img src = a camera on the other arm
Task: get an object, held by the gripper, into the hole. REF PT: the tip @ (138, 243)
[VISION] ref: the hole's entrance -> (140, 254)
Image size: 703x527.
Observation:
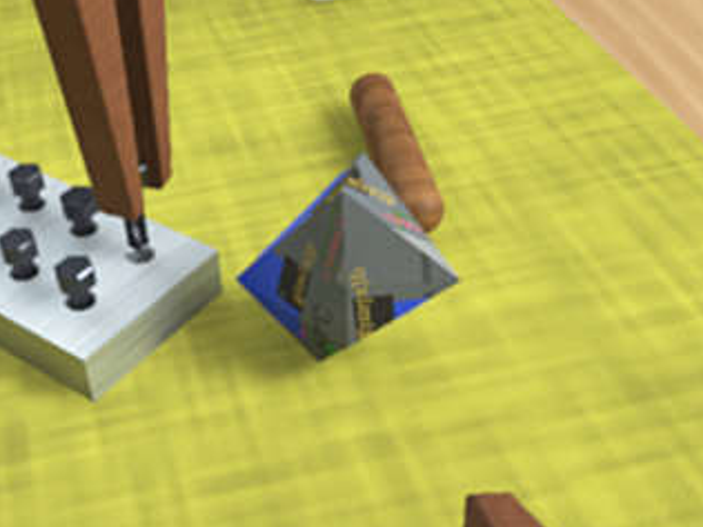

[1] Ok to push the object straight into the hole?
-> Yes. It's lined up and straight, so push it straight in.
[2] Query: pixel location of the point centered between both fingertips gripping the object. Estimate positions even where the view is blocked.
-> (136, 198)
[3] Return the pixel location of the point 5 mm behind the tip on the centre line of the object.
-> (136, 228)
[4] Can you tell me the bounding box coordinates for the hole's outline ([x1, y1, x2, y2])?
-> [126, 245, 153, 262]
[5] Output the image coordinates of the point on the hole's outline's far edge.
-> (139, 246)
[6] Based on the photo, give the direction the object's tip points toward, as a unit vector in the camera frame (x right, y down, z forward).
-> [0.11, 0.75, 0.66]
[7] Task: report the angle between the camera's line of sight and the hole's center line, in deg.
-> 52.7°
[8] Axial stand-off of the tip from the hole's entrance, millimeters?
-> 3.7 mm
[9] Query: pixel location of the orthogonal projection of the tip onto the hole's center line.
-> (138, 243)
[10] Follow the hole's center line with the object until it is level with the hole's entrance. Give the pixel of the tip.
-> (140, 254)
